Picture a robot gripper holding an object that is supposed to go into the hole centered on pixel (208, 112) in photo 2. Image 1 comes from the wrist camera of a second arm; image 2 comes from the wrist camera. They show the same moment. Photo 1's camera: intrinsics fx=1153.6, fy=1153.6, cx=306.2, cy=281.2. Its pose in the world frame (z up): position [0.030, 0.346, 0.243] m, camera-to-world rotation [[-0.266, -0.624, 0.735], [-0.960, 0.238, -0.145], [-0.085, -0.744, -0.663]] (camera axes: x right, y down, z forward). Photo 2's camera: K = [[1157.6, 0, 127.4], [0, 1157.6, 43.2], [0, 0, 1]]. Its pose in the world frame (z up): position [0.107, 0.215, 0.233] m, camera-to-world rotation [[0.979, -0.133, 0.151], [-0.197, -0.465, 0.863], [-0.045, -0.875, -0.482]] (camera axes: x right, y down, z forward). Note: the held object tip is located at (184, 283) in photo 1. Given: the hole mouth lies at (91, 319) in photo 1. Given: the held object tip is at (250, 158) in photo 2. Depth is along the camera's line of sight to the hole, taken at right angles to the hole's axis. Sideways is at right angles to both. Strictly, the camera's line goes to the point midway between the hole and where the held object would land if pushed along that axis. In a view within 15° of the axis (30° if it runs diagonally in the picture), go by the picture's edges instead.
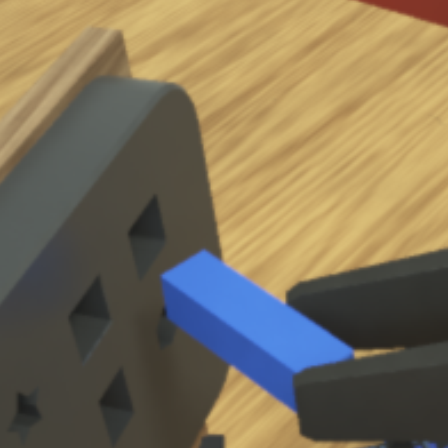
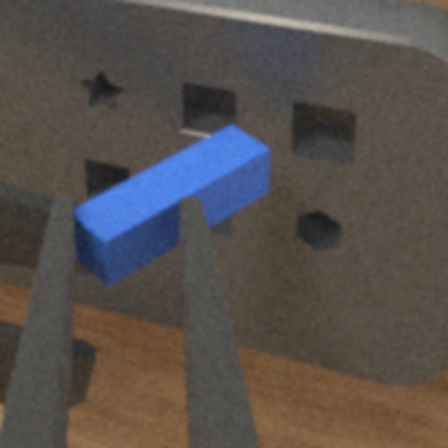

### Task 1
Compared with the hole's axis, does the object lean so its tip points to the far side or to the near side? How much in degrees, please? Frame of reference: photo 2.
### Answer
Near side, 13 deg
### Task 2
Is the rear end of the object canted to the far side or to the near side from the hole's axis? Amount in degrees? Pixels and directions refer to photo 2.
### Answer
Far side, 13 deg
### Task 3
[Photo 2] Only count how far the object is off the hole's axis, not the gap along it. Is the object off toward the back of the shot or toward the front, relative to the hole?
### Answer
Toward the front
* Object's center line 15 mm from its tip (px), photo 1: (260, 337)
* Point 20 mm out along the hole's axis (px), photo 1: (235, 347)
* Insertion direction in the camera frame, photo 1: [-0.94, -0.16, 0.30]
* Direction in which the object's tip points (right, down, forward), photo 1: [-0.69, -0.44, 0.57]
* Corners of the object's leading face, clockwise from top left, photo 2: (232, 124), (271, 148), (269, 192), (231, 167)
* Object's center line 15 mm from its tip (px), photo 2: (167, 205)
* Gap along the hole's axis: 0.90 cm
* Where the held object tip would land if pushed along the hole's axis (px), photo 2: (270, 123)
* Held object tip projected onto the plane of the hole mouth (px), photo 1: (123, 272)
